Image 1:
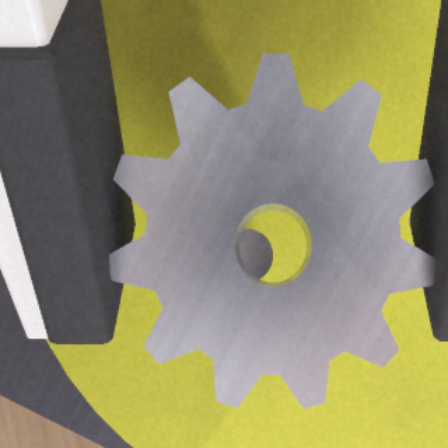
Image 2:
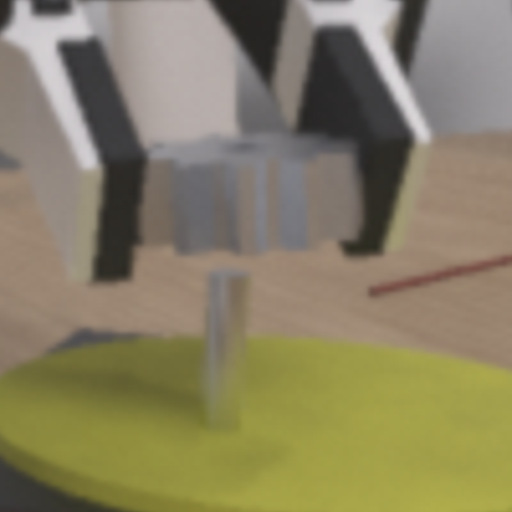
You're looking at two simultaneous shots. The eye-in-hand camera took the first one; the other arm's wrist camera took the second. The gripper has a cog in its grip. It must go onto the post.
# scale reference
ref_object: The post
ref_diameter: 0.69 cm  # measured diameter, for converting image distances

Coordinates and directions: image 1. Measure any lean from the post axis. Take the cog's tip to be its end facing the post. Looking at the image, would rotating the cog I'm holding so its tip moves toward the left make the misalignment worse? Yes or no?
No
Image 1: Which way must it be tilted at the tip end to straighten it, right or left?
left
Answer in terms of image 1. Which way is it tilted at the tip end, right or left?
right
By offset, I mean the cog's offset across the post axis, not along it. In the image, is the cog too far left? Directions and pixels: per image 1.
No
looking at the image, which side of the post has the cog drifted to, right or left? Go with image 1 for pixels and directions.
right
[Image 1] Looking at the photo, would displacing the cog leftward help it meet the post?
Yes
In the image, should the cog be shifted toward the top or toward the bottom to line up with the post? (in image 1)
Toward the bottom
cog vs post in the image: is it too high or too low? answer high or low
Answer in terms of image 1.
high
